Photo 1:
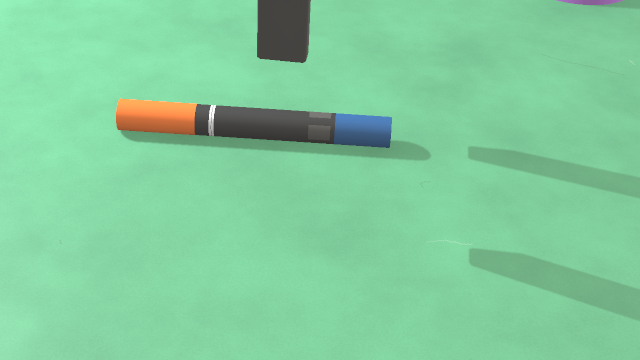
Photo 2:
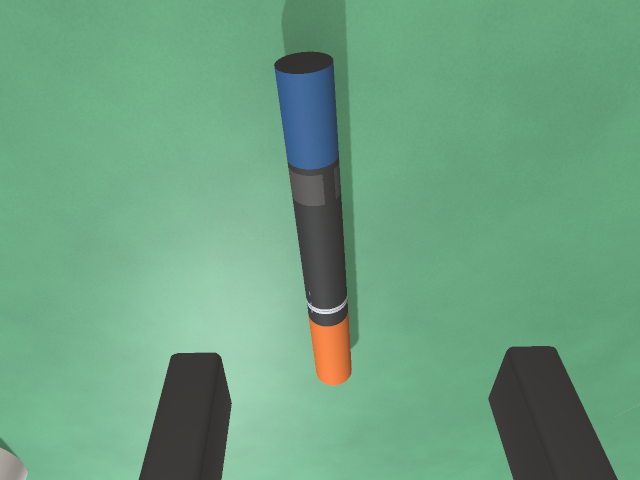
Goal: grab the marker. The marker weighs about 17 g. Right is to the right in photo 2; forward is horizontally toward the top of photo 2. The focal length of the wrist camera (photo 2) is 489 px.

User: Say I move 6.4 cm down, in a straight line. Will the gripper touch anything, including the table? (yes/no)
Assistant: no
